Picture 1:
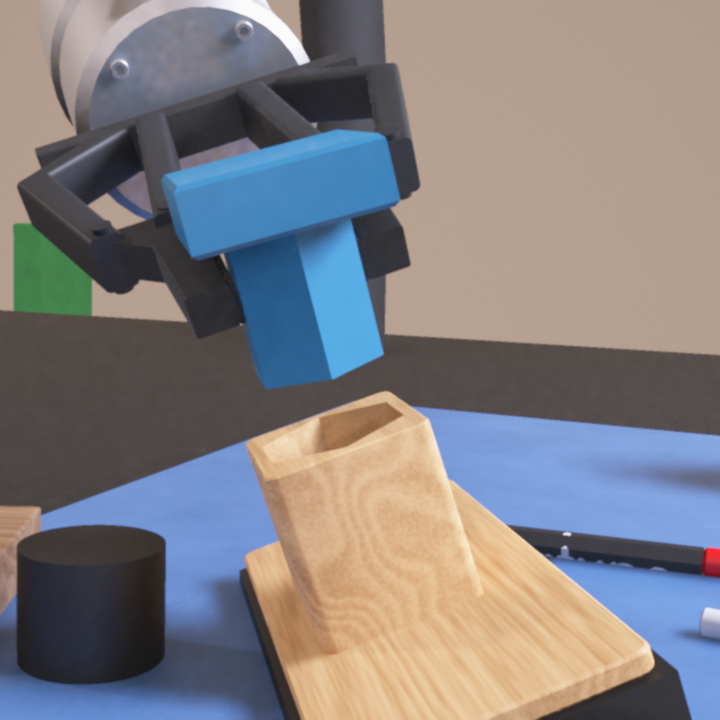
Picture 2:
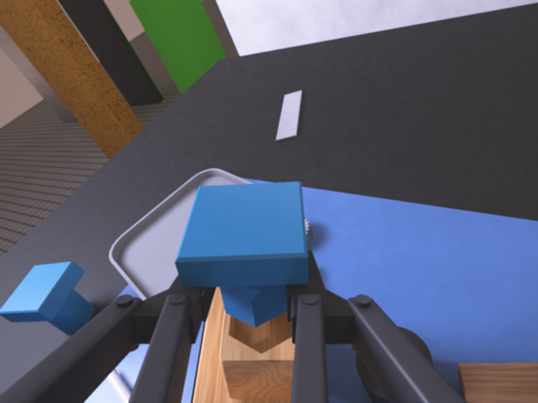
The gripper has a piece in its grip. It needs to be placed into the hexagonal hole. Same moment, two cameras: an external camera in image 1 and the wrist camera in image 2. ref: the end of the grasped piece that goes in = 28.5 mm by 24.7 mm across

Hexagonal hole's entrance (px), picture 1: (331, 431)
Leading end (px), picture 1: (318, 364)
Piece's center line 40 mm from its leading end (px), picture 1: (269, 173)
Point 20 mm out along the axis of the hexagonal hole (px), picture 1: (301, 341)
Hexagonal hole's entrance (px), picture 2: (262, 317)
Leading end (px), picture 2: (257, 297)
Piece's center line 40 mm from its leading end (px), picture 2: (246, 223)
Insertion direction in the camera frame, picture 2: [0.00, 0.76, 0.65]
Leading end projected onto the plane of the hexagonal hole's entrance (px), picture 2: (258, 316)
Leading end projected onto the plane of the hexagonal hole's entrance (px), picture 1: (340, 428)
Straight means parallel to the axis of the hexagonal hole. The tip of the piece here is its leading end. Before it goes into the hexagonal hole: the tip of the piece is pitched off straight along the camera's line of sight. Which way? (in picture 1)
Away from the lens
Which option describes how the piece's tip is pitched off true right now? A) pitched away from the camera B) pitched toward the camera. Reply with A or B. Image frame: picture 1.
A
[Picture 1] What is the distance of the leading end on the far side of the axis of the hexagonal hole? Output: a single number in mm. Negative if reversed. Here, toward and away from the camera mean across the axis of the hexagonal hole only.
0
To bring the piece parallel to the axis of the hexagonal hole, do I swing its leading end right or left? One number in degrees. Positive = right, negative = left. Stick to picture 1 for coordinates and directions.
4
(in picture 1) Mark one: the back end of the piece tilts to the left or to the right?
right
